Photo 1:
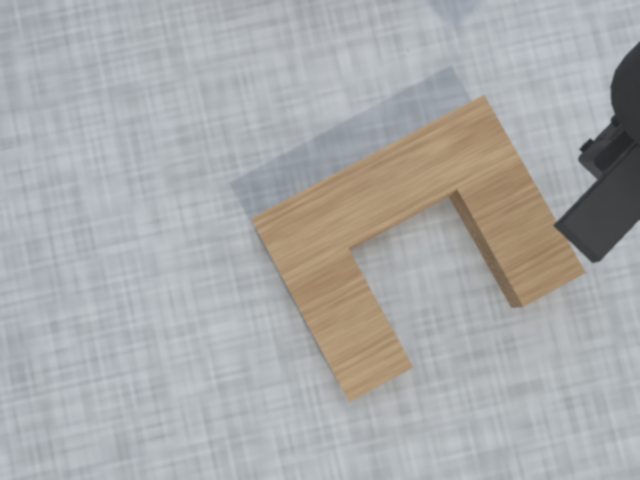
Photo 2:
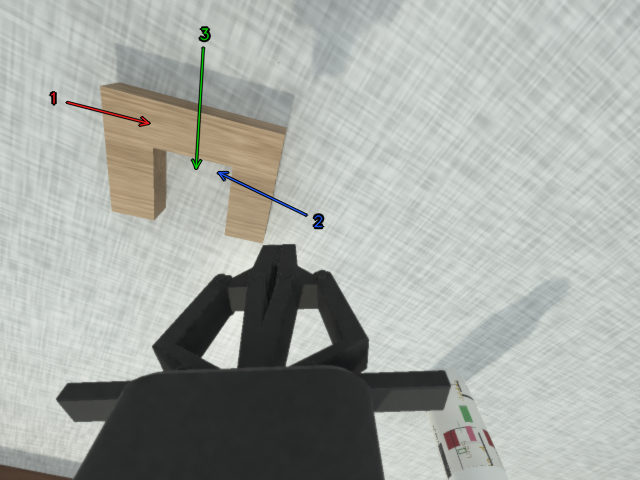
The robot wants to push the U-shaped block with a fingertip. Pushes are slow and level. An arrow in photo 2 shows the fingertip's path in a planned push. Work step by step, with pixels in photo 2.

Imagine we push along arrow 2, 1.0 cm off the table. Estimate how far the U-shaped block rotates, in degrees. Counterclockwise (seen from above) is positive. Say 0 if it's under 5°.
Center of mass: (198, 161)
Path: (306, 215) to (218, 172)
Looking along the push, its line passes 0.1 cm left of the center of mass.
That leaves almost no lever to turn it.
Answer: 0
